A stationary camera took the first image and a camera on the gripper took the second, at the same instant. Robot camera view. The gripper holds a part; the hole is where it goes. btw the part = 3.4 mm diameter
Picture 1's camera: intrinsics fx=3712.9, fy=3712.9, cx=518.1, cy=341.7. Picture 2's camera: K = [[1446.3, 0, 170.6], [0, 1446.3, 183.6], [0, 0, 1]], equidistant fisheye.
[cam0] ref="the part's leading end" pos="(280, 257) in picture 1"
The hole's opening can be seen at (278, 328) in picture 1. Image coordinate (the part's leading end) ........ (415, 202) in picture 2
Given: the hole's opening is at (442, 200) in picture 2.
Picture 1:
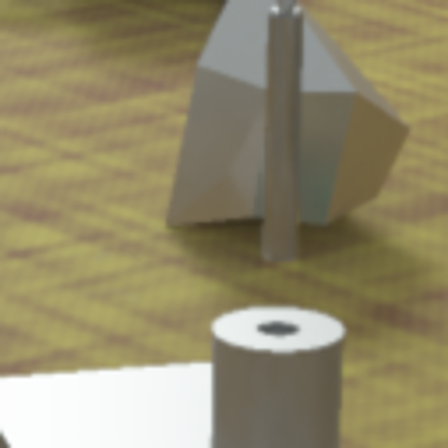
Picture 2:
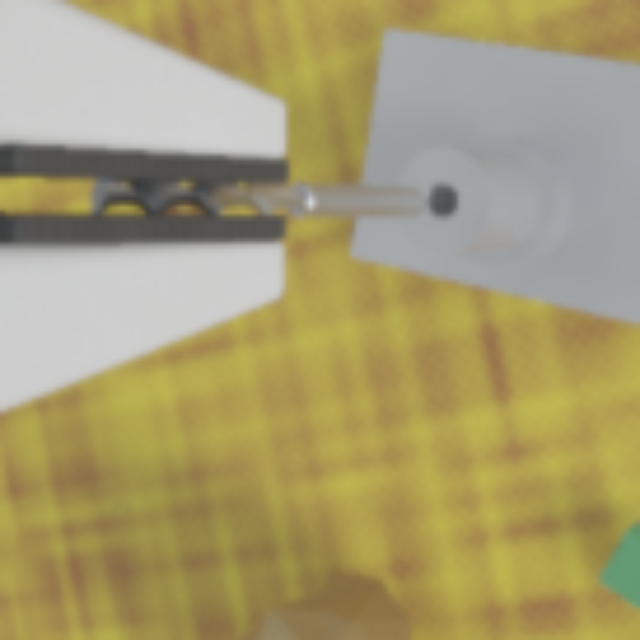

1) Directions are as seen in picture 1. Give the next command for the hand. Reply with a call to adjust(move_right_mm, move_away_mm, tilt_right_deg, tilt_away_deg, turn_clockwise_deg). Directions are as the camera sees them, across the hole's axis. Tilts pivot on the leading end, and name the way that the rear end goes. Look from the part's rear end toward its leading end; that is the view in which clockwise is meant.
adjust(-0.1, -0.2, 0, 0, 0)
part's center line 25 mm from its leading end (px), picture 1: (285, 9)
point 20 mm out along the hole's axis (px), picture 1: (283, 133)
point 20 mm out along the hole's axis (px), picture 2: (358, 200)
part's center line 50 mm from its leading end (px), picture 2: (139, 197)
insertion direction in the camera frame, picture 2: [0.62, 0.01, 0.79]
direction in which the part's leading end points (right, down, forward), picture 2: [0.62, 0.02, 0.79]
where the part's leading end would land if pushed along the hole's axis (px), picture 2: (443, 202)
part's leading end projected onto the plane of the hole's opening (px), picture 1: (278, 328)
